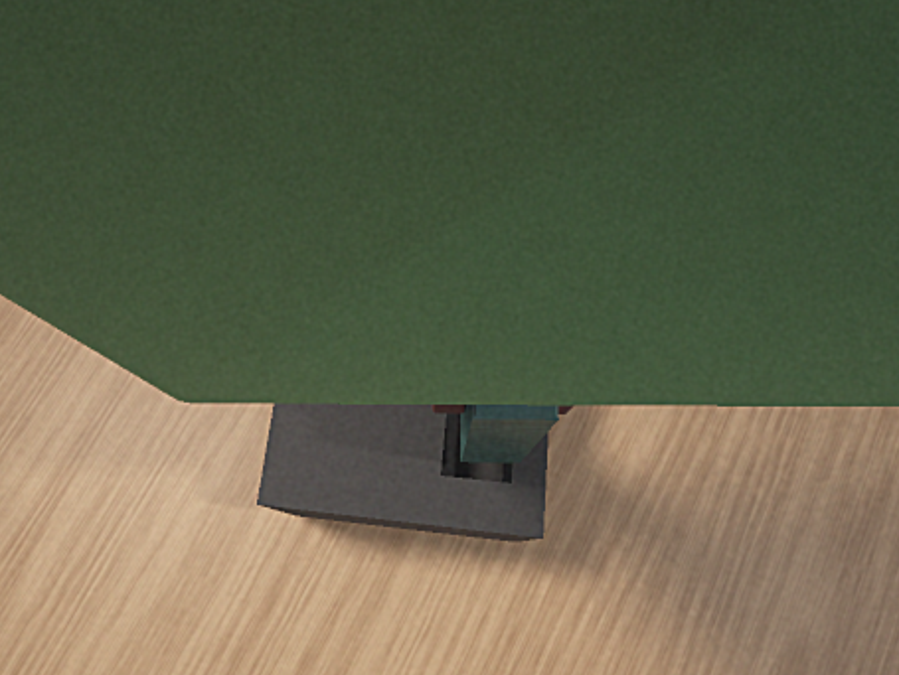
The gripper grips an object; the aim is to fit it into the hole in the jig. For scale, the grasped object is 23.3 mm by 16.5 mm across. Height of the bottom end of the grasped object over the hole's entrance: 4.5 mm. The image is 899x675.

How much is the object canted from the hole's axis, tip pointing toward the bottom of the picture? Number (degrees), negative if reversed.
0

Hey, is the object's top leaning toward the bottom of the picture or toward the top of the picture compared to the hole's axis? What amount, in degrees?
0°

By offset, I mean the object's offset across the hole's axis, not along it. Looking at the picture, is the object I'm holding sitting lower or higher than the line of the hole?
higher

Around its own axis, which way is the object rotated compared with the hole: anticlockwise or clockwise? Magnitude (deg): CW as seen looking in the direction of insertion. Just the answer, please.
anticlockwise, 5°

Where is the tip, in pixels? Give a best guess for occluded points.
(489, 423)

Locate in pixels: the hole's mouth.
(479, 434)

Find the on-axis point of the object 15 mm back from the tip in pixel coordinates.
(494, 410)

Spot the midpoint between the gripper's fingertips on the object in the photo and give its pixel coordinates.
(499, 399)

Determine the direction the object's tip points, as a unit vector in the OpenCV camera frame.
[0.11, 0.24, 0.96]

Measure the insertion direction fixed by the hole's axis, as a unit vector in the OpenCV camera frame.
[0.10, 0.24, 0.97]

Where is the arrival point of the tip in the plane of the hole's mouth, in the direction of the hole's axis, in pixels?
(487, 427)

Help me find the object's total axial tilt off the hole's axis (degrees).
1°

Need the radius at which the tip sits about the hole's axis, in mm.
3.3 mm
